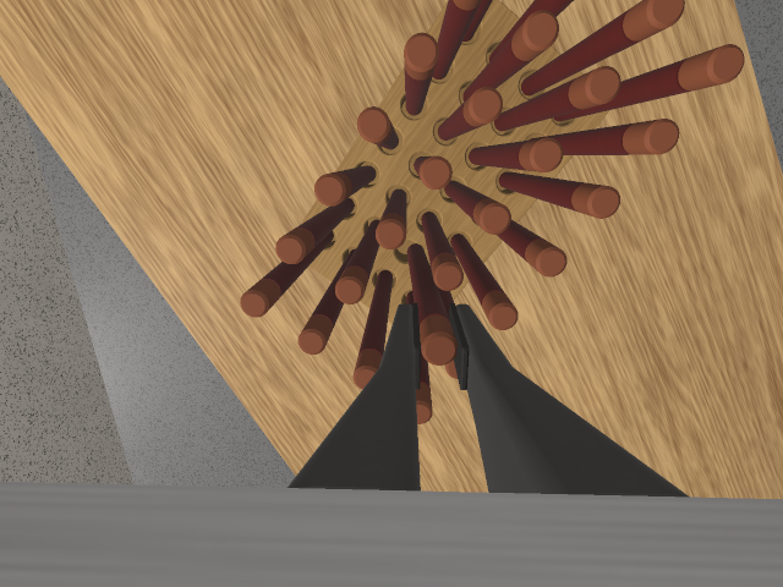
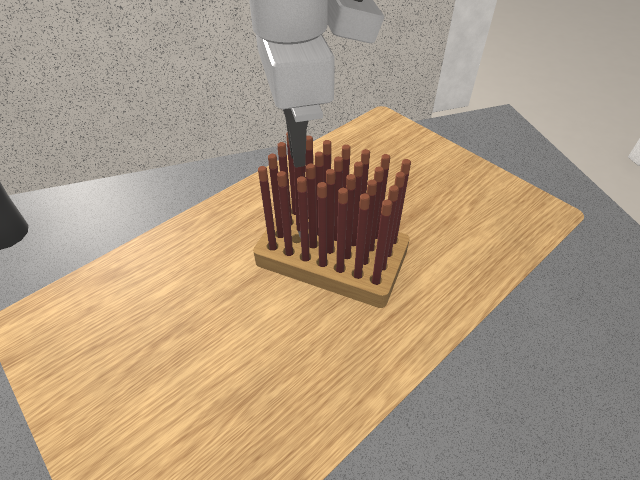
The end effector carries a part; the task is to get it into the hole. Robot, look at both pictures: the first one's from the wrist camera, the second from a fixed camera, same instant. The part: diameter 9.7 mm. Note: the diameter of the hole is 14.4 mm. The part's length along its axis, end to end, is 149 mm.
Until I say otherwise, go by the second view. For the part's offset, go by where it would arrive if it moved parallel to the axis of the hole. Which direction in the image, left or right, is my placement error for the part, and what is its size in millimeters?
Right, 4.8 mm
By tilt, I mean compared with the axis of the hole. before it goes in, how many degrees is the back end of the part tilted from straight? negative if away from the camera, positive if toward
+2°
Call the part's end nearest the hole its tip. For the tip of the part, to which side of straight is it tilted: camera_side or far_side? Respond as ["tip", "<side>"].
["tip", "far_side"]
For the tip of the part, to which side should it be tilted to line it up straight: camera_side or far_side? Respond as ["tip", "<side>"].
["tip", "camera_side"]
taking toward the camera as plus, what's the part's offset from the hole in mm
+3.8 mm
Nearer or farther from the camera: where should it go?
farther
